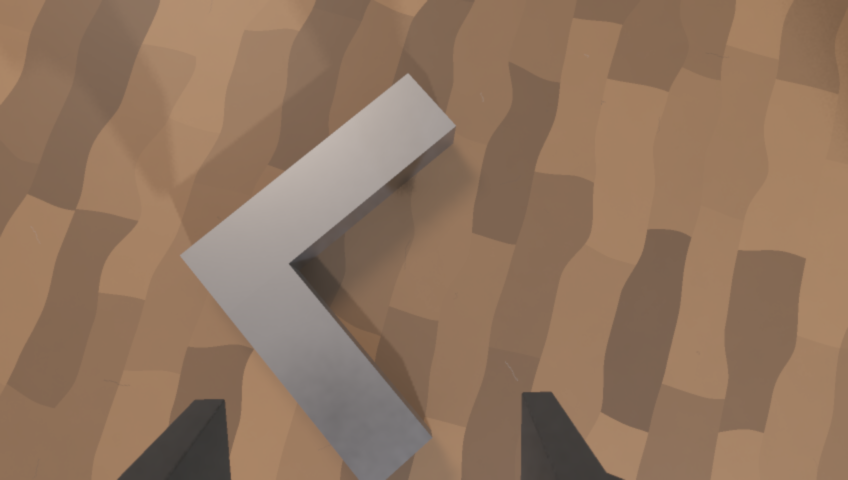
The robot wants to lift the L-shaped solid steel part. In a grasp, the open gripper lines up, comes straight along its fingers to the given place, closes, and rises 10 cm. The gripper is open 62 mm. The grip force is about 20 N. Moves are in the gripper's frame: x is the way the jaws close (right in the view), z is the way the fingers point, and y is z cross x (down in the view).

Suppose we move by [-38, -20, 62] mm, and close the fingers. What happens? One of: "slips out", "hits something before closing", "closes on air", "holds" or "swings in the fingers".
holds

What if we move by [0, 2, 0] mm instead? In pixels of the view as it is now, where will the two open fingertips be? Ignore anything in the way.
[229, 454] and [521, 448]
